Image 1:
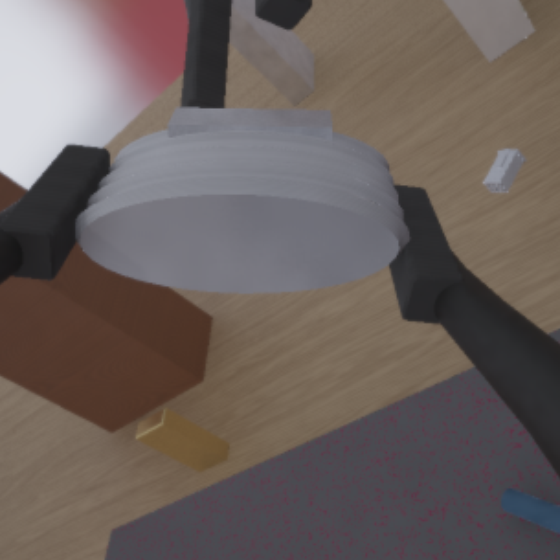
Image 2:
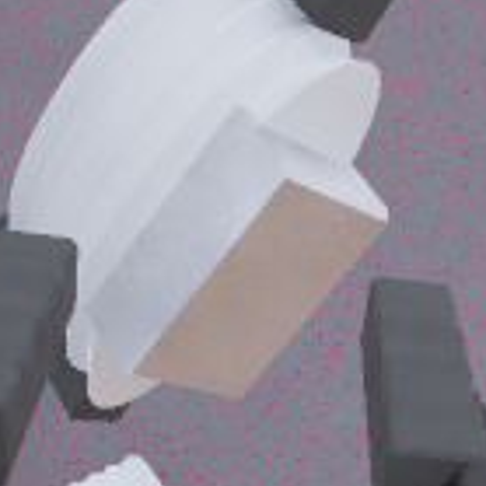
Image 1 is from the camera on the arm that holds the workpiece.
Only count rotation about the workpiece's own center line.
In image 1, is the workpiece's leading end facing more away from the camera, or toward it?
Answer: Away
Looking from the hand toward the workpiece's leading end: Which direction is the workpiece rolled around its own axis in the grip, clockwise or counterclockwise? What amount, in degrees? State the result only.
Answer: Counterclockwise, 7 deg
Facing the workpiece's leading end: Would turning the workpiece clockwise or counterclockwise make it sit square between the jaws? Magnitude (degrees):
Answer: Counterclockwise, 7 deg
